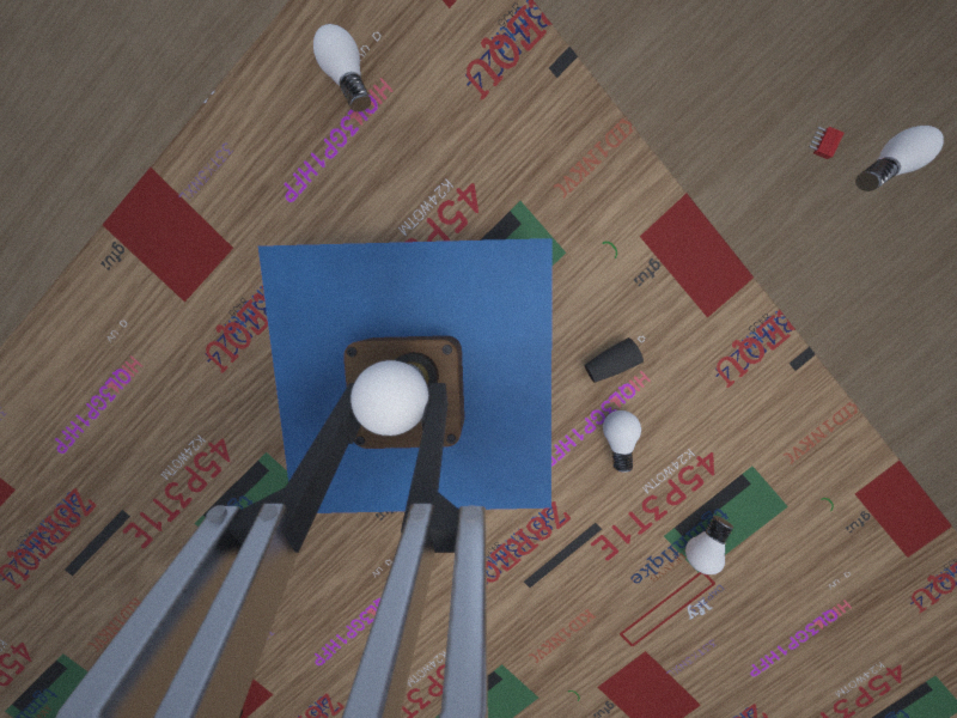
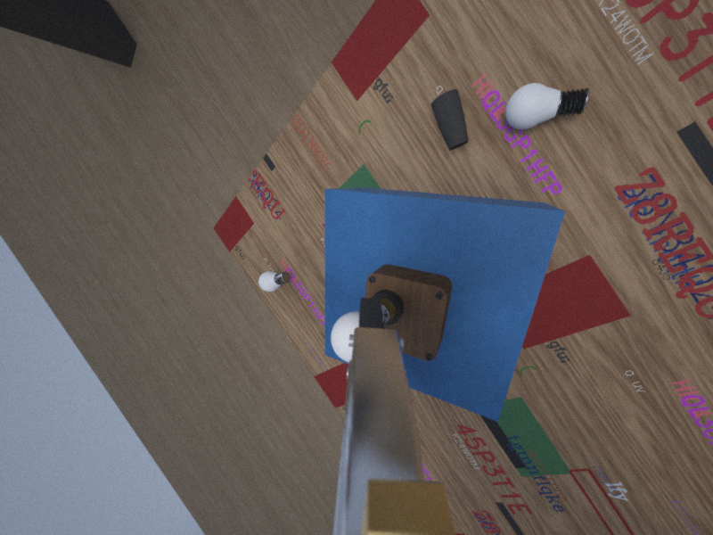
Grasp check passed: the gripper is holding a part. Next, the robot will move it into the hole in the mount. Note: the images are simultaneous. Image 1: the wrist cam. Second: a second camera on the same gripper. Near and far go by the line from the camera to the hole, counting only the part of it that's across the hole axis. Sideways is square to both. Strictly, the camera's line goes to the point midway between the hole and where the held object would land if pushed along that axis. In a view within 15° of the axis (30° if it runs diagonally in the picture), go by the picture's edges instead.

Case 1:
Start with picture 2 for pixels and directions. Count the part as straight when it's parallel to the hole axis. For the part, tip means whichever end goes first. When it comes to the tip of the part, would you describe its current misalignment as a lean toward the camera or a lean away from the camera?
Away

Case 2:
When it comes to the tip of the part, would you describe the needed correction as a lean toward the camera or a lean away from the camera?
Toward

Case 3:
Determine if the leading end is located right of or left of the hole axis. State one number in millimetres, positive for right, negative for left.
-1

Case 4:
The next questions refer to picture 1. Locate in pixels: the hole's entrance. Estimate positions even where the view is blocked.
(412, 378)

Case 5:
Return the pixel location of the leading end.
(408, 379)

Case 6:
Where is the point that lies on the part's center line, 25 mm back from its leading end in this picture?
(397, 391)

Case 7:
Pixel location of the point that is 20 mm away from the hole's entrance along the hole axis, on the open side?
(402, 386)

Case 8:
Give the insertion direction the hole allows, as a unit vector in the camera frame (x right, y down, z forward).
[0.00, -0.16, 0.99]

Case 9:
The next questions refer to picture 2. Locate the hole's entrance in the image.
(384, 309)

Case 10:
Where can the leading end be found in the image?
(379, 313)

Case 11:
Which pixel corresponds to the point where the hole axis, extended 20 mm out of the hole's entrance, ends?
(373, 321)

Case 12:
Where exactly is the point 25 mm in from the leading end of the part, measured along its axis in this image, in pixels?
(364, 328)

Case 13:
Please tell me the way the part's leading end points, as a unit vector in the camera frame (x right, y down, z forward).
[0.42, -0.25, 0.87]

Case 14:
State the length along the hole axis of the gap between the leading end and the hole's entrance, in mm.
8 mm

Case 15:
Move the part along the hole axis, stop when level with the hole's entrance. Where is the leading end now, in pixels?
(383, 308)

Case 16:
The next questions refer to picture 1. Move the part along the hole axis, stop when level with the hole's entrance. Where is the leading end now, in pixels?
(412, 376)

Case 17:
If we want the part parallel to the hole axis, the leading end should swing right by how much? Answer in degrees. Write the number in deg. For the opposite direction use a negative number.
2

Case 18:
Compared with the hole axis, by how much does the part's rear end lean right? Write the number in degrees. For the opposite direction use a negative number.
2
